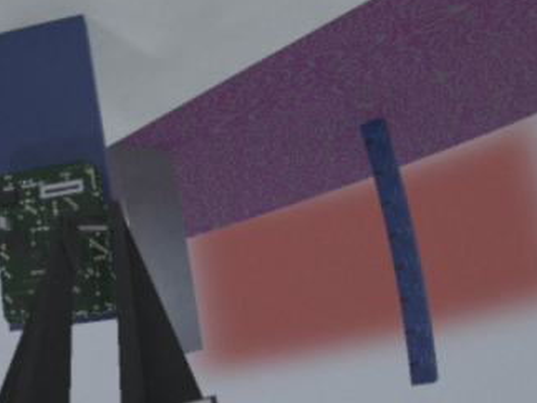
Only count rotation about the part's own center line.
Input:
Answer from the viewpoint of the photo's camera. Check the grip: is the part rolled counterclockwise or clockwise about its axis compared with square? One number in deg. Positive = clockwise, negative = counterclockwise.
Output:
13.6
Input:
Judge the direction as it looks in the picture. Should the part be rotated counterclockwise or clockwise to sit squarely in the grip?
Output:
counterclockwise
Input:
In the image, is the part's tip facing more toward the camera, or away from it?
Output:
away
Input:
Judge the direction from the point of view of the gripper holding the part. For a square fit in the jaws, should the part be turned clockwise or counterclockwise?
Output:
counterclockwise
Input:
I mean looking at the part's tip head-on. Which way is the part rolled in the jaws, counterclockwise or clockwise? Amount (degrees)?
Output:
counterclockwise, 13.6°
